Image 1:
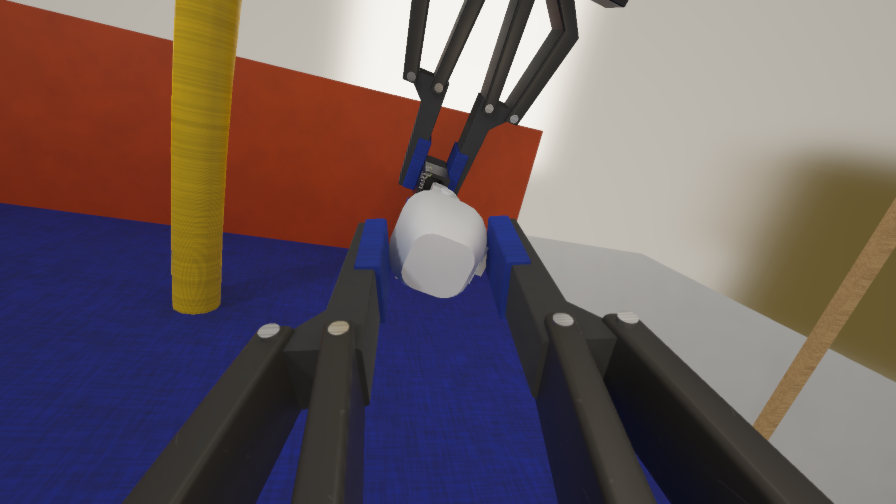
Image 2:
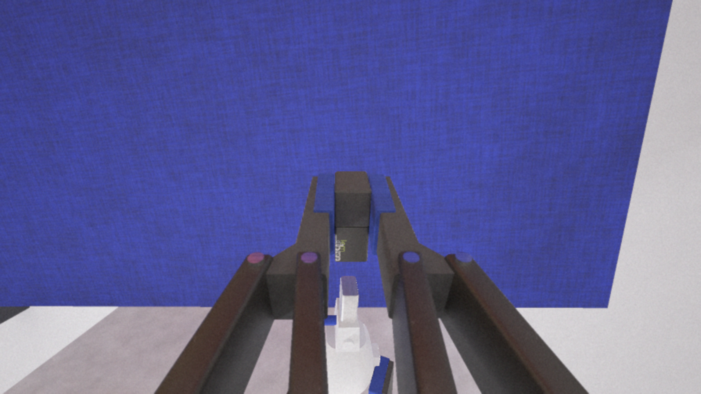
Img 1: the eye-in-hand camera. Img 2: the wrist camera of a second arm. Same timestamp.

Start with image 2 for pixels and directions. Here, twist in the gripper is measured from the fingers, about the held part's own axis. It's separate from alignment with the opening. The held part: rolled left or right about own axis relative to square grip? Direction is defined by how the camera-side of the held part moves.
right
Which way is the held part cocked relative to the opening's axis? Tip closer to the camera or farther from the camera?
farther
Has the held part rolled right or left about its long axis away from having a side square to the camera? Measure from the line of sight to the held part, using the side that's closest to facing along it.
right
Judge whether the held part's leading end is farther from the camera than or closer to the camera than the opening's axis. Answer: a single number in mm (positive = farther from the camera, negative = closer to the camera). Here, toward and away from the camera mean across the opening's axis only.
-5
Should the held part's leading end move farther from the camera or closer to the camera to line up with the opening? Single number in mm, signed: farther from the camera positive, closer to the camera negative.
5
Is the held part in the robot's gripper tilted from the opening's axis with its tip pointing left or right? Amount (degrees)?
right, 2 degrees
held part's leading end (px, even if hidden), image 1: (434, 198)
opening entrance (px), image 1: (430, 193)
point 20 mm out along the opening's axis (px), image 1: (431, 207)
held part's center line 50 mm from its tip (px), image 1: (436, 237)
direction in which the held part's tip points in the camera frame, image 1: [-0.02, -0.46, 0.89]
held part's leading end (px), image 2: (349, 285)
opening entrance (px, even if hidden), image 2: (350, 247)
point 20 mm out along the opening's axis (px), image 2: (349, 278)
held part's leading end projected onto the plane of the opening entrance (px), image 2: (350, 254)
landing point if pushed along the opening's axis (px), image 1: (433, 185)
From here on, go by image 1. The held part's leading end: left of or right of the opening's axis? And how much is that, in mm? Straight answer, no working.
right, 2 mm
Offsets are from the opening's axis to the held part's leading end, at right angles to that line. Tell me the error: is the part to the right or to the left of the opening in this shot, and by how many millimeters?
To the right, 2 millimeters
